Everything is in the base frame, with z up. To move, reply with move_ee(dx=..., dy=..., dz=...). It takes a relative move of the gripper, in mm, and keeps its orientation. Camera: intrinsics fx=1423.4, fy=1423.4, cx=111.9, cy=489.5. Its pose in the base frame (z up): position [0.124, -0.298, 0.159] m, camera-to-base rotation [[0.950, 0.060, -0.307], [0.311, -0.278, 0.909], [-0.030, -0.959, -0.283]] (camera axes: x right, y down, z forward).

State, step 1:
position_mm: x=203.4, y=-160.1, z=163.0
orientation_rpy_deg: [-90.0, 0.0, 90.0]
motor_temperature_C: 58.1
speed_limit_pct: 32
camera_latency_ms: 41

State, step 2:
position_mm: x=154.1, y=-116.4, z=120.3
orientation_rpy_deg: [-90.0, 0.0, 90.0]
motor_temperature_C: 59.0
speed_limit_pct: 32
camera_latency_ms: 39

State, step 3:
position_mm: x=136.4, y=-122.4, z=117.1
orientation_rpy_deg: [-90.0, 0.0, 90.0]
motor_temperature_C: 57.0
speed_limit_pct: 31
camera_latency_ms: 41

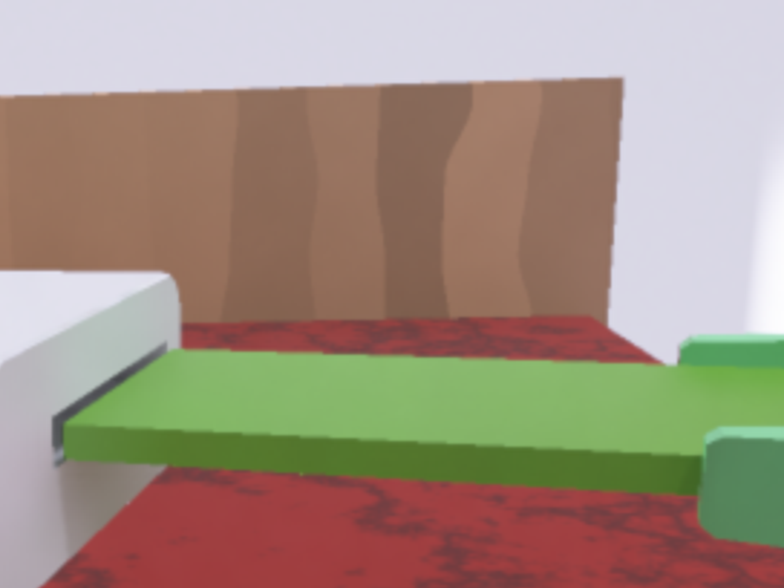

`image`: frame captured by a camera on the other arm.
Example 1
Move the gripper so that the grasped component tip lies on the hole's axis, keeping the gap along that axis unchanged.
move_ee(dx=0.0, dy=0.0, dz=0.0)
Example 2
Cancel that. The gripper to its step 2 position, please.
move_ee(dx=17.7, dy=6.0, dz=3.2)
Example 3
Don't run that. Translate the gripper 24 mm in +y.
move_ee(dx=0.0, dy=24.0, dz=0.0)
